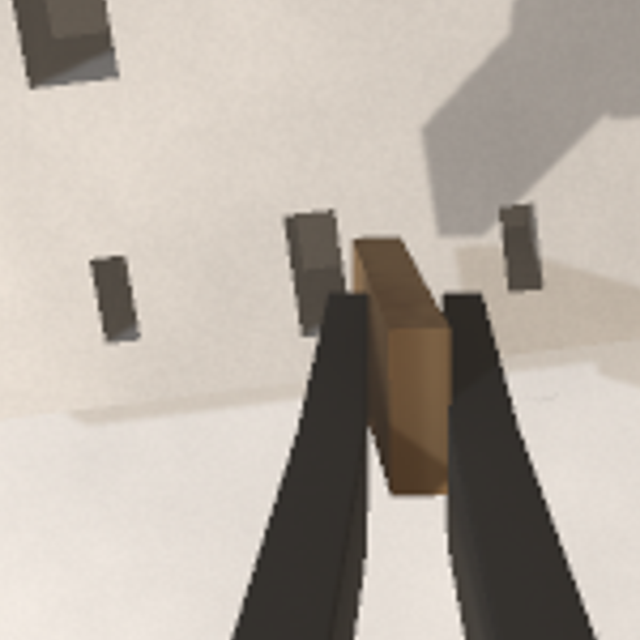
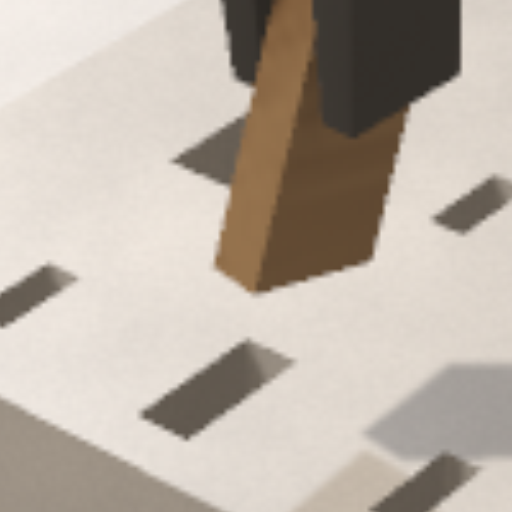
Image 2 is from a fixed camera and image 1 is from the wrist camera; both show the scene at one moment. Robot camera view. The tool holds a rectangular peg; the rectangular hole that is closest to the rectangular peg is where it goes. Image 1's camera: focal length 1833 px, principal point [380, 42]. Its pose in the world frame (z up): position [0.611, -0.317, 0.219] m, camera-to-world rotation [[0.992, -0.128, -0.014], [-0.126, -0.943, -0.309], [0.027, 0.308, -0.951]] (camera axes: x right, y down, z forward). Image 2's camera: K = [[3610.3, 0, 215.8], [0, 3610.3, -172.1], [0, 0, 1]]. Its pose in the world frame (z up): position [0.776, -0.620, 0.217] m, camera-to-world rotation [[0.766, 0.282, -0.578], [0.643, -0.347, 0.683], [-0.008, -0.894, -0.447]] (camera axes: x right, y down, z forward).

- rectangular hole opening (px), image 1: [318, 274]
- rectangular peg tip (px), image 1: [377, 305]
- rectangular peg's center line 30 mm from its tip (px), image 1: [407, 381]
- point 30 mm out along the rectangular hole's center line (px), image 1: [316, 399]
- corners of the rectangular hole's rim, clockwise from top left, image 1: [283, 215], [334, 209], [352, 331], [301, 337]
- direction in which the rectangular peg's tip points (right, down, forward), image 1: [-0.10, -0.10, 0.99]
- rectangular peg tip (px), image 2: [293, 264]
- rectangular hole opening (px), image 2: [217, 388]
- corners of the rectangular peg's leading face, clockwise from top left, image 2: [212, 267], [330, 234], [371, 261], [254, 295]
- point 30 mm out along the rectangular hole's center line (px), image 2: [215, 111]
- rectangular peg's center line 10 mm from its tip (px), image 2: [316, 166]
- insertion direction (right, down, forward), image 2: [0.01, 0.89, 0.45]
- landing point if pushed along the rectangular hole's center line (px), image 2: [292, 404]
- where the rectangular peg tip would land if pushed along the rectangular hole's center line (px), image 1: [373, 247]

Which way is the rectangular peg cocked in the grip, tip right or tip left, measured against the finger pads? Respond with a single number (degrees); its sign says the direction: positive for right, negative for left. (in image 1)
-6

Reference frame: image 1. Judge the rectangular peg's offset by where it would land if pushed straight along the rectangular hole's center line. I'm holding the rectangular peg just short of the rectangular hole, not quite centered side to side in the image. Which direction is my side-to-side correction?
Leftward.

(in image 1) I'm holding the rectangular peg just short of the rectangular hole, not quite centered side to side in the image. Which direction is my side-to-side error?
Rightward.

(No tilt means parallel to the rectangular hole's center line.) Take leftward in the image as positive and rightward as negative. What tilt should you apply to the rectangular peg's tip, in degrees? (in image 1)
-4°

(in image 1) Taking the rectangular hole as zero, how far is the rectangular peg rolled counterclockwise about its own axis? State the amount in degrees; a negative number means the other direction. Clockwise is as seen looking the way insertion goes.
-7

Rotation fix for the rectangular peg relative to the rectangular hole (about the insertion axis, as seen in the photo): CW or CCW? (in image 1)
CCW

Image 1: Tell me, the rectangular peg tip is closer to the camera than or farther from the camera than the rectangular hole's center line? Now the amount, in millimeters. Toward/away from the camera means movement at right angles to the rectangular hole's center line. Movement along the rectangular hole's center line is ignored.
closer, 3.3 mm

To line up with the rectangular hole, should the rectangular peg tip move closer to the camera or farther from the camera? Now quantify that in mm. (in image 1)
farther, 3.3 mm

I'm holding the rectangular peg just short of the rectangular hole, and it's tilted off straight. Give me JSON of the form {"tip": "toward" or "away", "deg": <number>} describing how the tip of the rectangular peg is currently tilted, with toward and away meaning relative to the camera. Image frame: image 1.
{"tip": "away", "deg": 12}

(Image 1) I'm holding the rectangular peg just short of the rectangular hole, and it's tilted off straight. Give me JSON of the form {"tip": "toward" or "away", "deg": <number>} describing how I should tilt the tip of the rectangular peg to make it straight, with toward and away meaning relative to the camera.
{"tip": "toward", "deg": 12}
